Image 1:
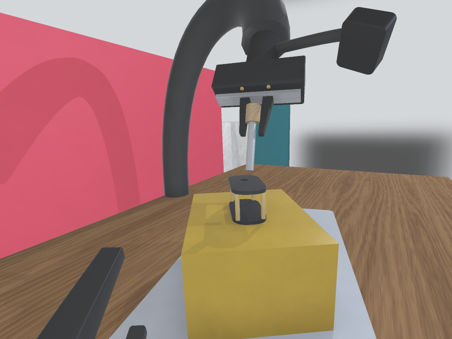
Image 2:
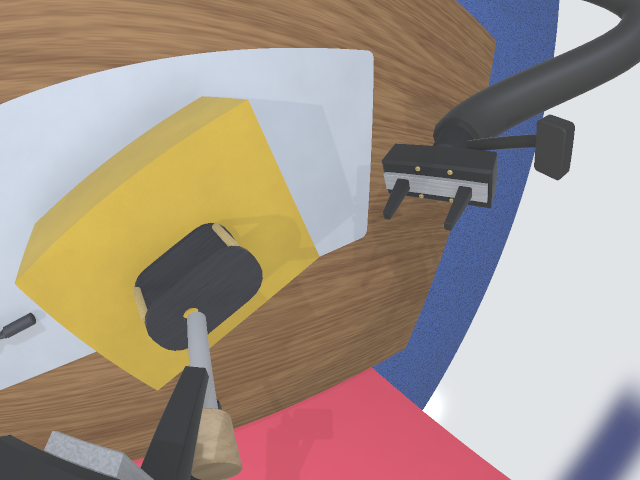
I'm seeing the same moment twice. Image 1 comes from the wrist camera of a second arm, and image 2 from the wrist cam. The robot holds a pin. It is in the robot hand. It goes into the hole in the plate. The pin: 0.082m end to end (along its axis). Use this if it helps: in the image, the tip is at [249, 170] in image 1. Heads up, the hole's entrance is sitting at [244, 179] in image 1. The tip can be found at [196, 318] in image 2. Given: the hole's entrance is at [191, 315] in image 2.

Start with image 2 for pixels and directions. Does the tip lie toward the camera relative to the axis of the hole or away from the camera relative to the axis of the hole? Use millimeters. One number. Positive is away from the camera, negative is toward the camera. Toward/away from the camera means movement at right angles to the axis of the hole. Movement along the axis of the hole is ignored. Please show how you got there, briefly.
Image 2: tip at [196, 318], hole at [191, 315]
Image 1: tip at [249, 170], hole at [244, 179]
Let g be the gap along the axis, d the offset away from image 2's camera, and s the offset to the right in image 2
s ≈ 1.3 mm
In image 2 it looks 2.6 mm out along the axis: 0.66 g + 0.75 d = 2.6
In image 1 it looks 11.4 mm out along the axis: 0.97 g + 0.03 d - 0.24 s = 11.4
Solving: g = 12.3 mm, d = -7.4 mm
=> -7.4
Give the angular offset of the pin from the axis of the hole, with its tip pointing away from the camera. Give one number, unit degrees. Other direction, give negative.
3
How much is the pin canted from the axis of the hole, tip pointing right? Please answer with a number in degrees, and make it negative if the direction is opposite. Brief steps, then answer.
Tip at [196, 318]
50 mm back along its center line: [204, 399]
If it were straight, that would be at [239, 389]
The difference has a component of 35.0 px left
At about 2.39 px/mm, that's 35.0 / 2.39 = 14.6 mm
Its tail end leans asin(14.6 / 50) = 17° that way, so its tip points right
=> 17
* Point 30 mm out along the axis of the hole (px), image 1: [243, 156]
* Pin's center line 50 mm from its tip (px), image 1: [252, 130]
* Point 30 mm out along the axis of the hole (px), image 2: [212, 350]
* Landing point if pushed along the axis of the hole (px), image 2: [189, 305]
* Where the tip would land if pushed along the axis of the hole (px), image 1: [249, 180]
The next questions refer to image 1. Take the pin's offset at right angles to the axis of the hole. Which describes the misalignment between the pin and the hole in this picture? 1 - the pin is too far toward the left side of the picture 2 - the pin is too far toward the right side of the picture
2
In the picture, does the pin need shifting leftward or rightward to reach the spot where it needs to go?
It needs shifting leftward.
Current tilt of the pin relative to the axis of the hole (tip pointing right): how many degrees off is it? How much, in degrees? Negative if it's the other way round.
-5
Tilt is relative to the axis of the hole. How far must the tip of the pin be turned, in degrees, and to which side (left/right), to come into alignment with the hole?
5 degrees, right
